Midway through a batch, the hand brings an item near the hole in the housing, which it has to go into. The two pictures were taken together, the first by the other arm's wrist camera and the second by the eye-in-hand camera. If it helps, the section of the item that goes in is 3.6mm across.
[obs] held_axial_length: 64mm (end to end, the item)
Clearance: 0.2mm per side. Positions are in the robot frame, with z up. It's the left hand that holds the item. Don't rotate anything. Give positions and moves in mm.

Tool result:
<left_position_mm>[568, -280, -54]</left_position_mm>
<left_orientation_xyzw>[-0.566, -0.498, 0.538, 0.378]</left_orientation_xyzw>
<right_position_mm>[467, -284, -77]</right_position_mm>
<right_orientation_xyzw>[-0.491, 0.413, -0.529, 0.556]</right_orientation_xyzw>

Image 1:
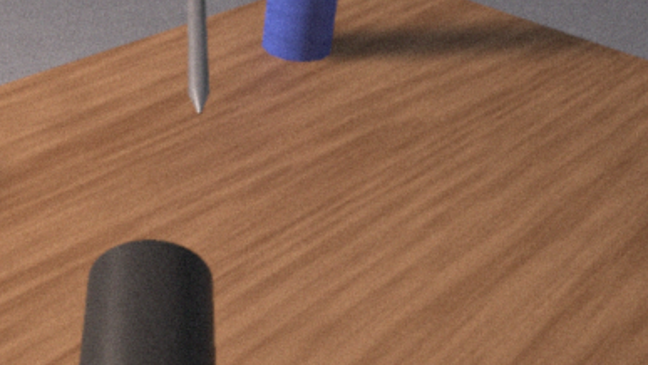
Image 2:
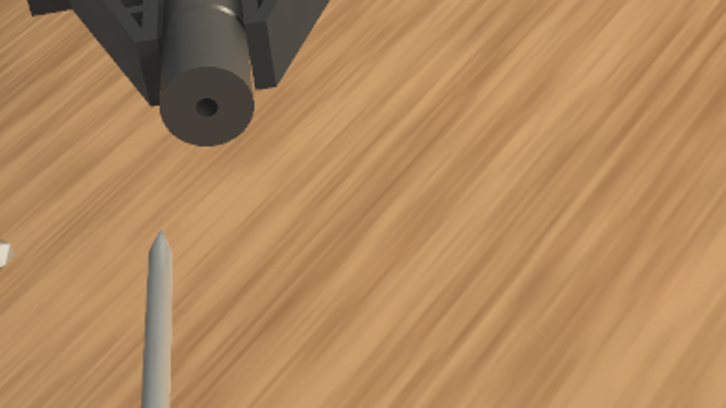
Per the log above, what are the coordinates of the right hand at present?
[467, -284, -77]

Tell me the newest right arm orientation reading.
[-0.491, 0.413, -0.529, 0.556]

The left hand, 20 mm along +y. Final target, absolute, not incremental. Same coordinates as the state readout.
[568, -260, -54]
